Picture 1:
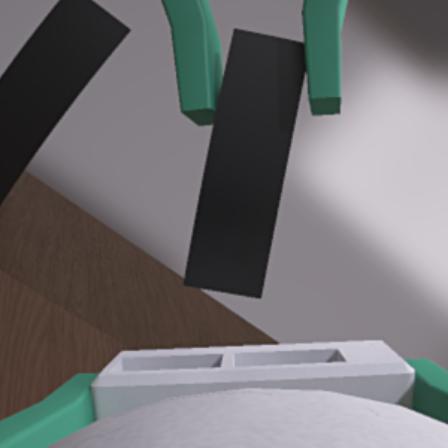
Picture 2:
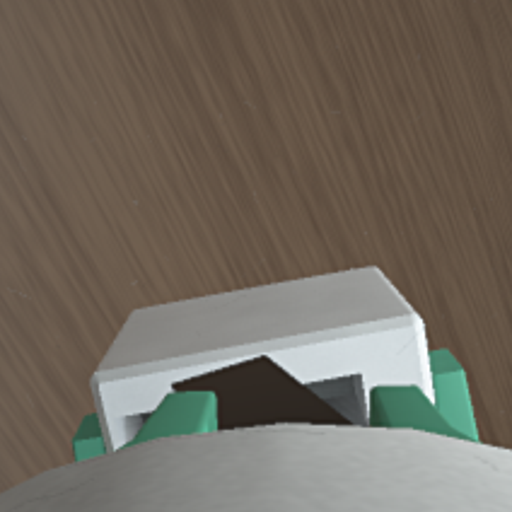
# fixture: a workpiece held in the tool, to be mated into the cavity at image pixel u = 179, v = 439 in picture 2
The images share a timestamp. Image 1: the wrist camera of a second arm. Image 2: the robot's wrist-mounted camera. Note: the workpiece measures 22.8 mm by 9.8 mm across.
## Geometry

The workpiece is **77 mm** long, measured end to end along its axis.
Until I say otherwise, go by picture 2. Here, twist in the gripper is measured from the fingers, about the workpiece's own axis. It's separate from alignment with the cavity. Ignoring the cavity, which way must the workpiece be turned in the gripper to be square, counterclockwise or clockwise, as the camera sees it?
It must be turned clockwise in the gripper.

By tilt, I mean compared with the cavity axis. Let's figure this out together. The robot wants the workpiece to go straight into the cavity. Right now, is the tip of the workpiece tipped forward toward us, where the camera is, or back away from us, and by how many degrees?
Back away from us, 5 degrees.

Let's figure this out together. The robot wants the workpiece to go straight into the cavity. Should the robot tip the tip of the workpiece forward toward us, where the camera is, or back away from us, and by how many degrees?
Forward toward us, 5 degrees.

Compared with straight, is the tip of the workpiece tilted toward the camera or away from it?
The tip is tilted 5° away from the camera.

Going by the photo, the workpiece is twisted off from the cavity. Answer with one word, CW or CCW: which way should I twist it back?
CW

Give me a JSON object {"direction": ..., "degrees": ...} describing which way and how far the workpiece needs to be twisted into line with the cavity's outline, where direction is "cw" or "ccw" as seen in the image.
{"direction": "cw", "degrees": 4}

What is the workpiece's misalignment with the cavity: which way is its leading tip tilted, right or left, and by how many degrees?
Left, 12 degrees

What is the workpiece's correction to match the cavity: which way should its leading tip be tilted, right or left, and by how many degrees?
Right, 12 degrees

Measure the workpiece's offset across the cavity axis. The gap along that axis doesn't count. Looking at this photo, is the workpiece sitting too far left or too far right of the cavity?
It's sitting too far right.

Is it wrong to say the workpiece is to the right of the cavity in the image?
No

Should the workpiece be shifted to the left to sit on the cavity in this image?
Yes

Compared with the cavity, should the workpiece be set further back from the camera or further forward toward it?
Further back

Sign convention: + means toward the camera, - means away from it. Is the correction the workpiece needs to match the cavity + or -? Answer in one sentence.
The correction is -.
